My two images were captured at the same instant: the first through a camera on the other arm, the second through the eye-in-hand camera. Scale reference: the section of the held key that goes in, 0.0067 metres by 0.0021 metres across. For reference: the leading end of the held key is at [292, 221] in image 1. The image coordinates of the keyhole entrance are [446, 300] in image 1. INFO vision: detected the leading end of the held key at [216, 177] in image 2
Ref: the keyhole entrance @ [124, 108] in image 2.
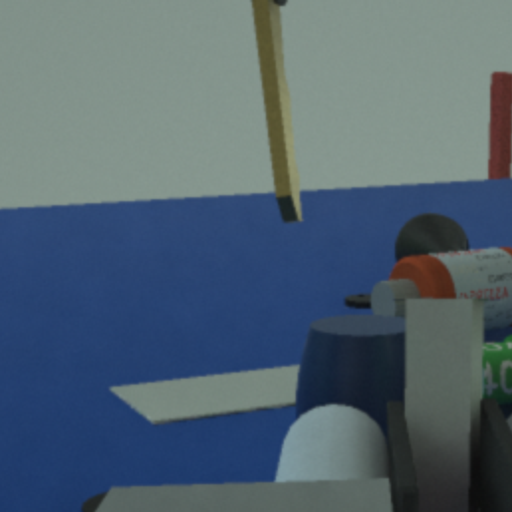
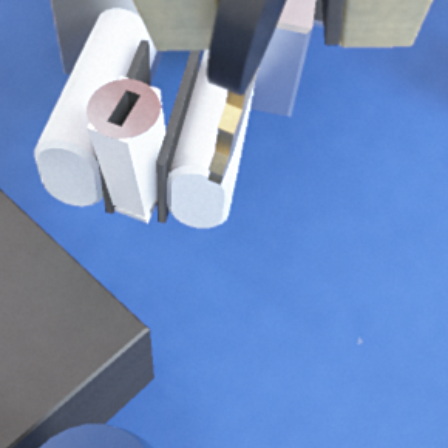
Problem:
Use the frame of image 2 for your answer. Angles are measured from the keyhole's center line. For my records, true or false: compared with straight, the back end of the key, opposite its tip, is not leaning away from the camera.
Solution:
True
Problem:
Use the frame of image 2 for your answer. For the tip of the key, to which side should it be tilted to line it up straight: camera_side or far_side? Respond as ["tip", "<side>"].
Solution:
["tip", "camera_side"]
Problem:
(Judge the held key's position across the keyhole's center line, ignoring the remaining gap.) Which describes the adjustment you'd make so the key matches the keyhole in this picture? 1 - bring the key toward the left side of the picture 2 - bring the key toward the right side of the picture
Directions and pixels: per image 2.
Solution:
1
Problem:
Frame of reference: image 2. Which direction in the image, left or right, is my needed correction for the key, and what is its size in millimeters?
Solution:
Left, 12.9 mm
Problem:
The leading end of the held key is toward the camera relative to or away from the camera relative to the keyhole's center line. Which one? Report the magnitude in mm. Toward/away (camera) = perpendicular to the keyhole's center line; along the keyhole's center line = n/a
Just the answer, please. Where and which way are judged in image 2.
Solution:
21.6 mm toward
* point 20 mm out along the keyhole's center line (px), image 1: [449, 126]
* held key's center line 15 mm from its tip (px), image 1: [278, 104]
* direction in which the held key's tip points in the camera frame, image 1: [0.11, 0.99, 0.13]
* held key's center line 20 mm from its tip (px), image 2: [238, 94]
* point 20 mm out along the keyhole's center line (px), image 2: [104, 22]
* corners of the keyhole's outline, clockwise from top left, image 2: [126, 89], [141, 95], [121, 127], [106, 121]
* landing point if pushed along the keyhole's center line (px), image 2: [216, 209]
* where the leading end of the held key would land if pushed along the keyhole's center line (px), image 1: [293, 300]
